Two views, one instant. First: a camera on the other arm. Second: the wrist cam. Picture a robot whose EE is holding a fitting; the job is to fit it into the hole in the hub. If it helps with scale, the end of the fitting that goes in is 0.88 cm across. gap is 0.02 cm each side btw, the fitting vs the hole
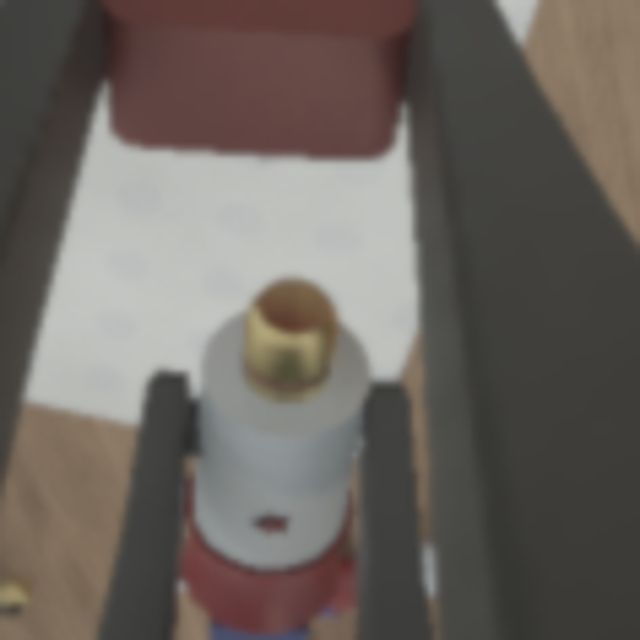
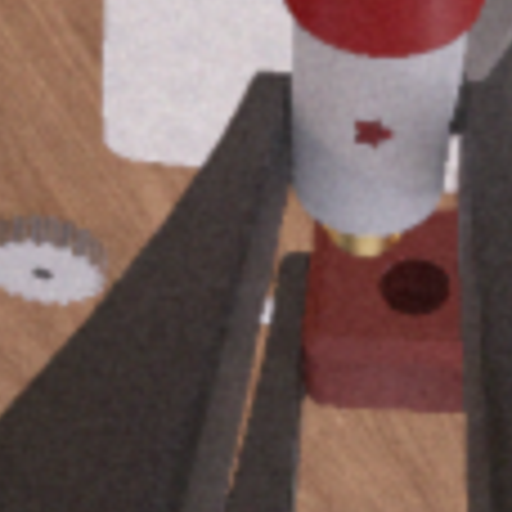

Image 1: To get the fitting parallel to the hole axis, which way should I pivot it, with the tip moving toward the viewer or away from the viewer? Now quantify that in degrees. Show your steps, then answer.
Tip at (294, 305)
50 mm back along its center line: (263, 549)
If it were straight, that would be at (273, 554)
The difference has a component of 4.9 px away from the viewer
At about 7.04 px/mm, that's 4.9 / 7.04 = 0.7 mm
Its back end leans asin(0.7 / 50) = 1° that way, so its tip points toward the viewer
Answer: away, 1°

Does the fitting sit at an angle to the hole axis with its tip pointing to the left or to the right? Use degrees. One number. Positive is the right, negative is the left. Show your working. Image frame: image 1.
Tip at (294, 305)
50 mm back along its center line: (263, 549)
If it were straight, that would be at (273, 554)
The difference has a component of 10.3 px to the left
At about 8.59 px/mm, that's 10.3 / 8.59 = 1.2 mm
Its back end leans asin(1.2 / 50) = 1° that way, so its tip points to the right
Answer: 1

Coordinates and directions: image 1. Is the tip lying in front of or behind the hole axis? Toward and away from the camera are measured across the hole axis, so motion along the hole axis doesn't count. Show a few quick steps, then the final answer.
Image 1: tip at (294, 305), hole at (230, 85)
Image 2: tip at (363, 231), hole at (414, 285)
Let g be the gap along the axis, d the offset away from image 1's camera, and s the offset to the right in image 1
s ≈ 6.8 mm
In image 1 it looks 21.0 mm out along the axis: 0.73 g - 0.69 d + 0.02 s = 21.0
In image 2 it looks 5.7 mm out along the axis: 0.54 g + 0.84 d - 0.04 s = 5.7
Solving: g = 22.0 mm, d = -7.0 mm
Answer: in front

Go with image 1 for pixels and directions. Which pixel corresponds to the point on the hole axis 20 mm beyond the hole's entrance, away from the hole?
(225, 232)

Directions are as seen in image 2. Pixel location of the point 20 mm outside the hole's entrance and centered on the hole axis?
(423, 195)

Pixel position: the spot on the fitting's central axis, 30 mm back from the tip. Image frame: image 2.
(377, 50)

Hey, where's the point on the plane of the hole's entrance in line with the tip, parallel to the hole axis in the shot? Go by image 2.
(360, 328)

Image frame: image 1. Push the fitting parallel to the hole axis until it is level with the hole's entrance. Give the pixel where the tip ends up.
(307, 147)
